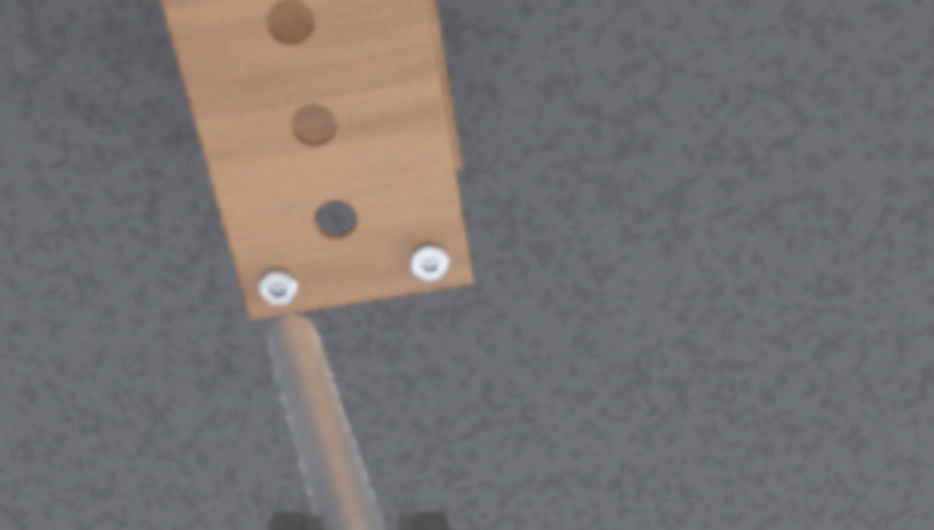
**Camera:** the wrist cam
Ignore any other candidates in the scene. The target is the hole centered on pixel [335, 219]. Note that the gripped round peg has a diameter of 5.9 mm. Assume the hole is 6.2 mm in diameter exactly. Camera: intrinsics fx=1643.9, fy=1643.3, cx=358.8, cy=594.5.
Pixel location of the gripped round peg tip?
[292, 338]

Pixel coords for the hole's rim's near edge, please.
[336, 200]

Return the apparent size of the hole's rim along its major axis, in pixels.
44

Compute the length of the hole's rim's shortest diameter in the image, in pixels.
39

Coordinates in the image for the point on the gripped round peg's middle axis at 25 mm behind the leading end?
[316, 417]

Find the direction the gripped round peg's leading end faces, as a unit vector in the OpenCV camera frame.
[-0.14, -0.47, 0.87]

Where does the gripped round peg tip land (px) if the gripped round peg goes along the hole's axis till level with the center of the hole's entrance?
[300, 174]

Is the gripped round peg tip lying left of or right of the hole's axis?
left

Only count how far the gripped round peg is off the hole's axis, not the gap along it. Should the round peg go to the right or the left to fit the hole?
It should go to the right.

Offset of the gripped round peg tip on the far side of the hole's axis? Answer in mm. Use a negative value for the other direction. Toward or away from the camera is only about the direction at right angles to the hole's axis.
-6.8

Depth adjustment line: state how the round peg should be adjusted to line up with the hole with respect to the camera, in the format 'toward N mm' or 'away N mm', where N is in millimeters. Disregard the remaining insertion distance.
away 6.8 mm

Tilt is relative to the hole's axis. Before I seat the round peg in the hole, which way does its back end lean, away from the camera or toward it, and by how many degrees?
Toward the camera, by 15 degrees.

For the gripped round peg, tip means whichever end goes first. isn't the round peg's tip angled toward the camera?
no

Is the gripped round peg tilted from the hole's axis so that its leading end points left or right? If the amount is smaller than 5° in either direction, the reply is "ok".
left

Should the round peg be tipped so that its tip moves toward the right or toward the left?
Its tip should move toward the right.
